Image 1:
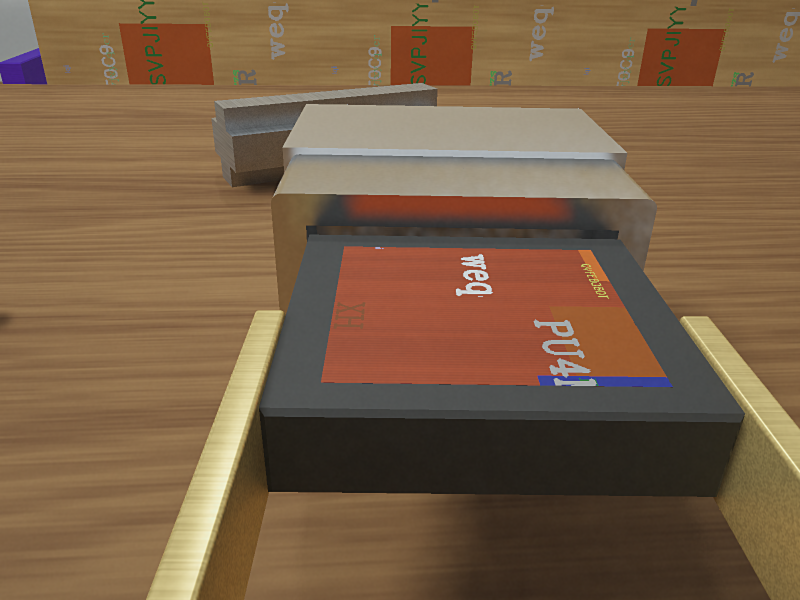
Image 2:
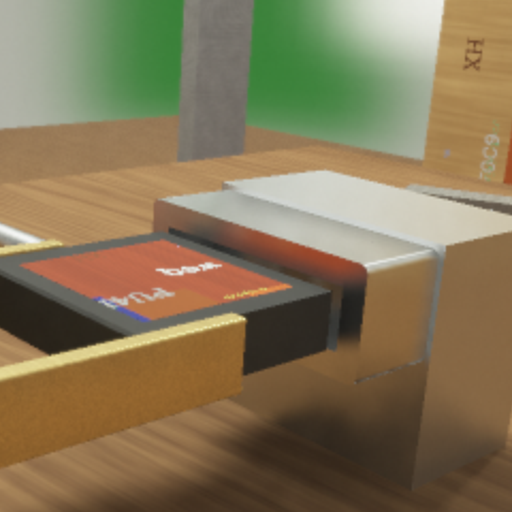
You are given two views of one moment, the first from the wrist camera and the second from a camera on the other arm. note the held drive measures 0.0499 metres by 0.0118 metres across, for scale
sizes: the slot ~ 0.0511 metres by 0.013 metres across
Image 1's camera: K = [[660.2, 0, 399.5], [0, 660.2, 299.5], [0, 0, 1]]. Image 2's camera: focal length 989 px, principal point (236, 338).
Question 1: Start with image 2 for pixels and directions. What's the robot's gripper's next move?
It's lined up and straight, so guide it straight in.

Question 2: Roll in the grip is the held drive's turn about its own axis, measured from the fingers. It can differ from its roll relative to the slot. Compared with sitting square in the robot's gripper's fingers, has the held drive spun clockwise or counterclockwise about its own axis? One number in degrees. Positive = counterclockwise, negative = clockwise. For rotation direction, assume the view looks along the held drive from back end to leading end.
0

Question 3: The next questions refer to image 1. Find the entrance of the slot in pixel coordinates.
(460, 263)

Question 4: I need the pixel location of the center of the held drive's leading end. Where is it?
(462, 268)

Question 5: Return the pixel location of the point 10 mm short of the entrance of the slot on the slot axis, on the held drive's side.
(465, 292)

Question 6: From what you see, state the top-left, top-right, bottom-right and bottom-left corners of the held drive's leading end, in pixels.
(313, 236), (614, 241), (603, 297), (316, 293)

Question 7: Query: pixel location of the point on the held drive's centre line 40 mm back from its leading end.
(492, 426)

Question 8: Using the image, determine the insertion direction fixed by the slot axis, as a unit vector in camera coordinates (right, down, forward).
[0.00, -0.48, 0.88]

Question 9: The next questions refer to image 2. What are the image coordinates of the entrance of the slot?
(246, 284)

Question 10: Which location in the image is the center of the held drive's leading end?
(240, 286)

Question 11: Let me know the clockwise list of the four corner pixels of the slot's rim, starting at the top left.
(168, 226), (343, 286), (336, 352), (166, 283)

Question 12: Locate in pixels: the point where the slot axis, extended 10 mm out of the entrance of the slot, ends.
(209, 292)

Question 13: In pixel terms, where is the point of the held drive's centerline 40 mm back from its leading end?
(76, 322)

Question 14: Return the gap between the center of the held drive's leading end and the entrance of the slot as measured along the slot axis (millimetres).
1.7 mm

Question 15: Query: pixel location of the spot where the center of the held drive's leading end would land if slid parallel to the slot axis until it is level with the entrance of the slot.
(246, 284)

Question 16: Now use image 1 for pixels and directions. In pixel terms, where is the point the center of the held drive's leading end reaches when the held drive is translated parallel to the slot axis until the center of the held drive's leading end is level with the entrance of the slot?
(461, 263)

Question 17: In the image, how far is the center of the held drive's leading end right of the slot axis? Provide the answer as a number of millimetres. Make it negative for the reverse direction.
0.2
